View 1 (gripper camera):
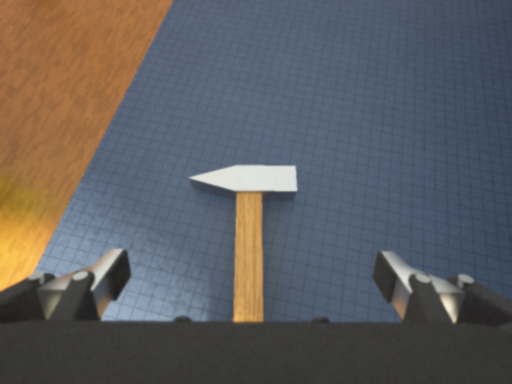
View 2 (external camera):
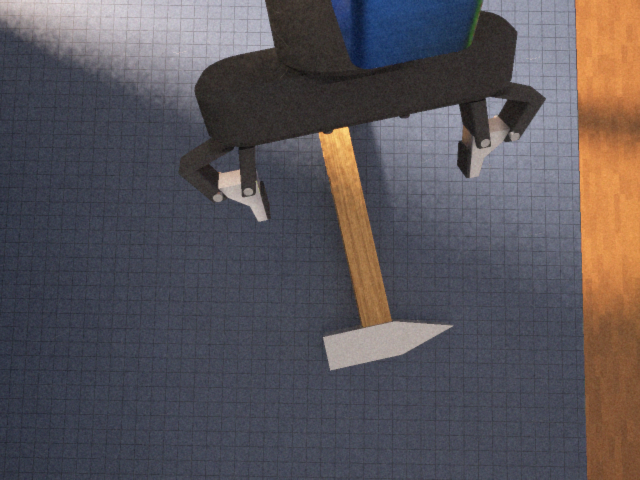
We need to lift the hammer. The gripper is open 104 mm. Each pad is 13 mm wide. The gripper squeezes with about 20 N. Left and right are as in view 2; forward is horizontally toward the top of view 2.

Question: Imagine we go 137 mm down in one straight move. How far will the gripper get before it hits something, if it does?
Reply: All the way
